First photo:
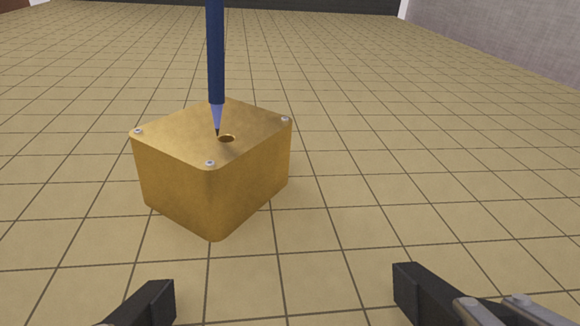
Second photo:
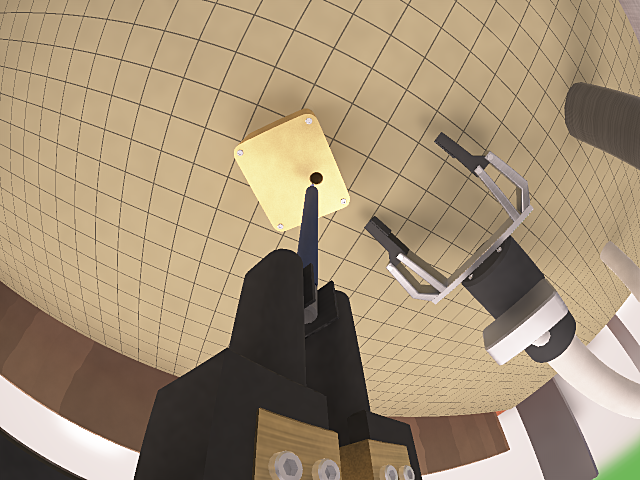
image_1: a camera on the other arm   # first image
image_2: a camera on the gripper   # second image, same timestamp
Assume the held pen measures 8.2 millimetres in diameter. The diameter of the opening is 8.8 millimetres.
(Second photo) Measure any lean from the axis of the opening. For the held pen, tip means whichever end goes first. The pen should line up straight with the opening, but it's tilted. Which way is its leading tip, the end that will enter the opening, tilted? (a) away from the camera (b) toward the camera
a
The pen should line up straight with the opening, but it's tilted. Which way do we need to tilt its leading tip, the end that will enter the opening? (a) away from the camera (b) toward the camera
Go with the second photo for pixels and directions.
b
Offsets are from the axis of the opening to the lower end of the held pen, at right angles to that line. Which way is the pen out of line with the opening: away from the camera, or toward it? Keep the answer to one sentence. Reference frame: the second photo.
It is out of line away from the camera.
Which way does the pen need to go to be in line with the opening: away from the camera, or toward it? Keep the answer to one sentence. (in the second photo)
It needs to go toward the camera.
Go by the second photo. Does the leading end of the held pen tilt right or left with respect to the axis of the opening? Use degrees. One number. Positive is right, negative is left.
+3
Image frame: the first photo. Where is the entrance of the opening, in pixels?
(226, 138)
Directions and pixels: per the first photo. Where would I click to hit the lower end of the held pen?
(217, 136)
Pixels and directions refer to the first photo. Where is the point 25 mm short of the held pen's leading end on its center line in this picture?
(216, 89)
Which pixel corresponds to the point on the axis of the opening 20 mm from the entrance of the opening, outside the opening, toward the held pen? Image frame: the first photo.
(224, 102)
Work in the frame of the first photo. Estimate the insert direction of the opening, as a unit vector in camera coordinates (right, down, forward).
[-0.06, 0.84, 0.55]
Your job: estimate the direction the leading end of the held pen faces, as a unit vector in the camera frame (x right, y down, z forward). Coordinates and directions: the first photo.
[-0.08, 0.88, 0.47]
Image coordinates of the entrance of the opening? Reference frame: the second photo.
(316, 178)
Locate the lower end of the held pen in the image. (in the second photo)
(312, 183)
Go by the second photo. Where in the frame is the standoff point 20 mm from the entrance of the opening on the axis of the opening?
(318, 188)
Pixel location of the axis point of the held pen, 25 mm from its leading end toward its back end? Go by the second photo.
(311, 195)
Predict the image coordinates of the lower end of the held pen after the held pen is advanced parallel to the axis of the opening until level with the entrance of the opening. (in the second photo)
(312, 183)
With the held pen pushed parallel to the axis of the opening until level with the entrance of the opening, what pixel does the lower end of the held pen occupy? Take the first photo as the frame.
(217, 137)
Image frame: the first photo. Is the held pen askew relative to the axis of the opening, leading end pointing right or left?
Left
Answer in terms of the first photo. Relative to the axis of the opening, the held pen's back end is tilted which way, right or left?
Right
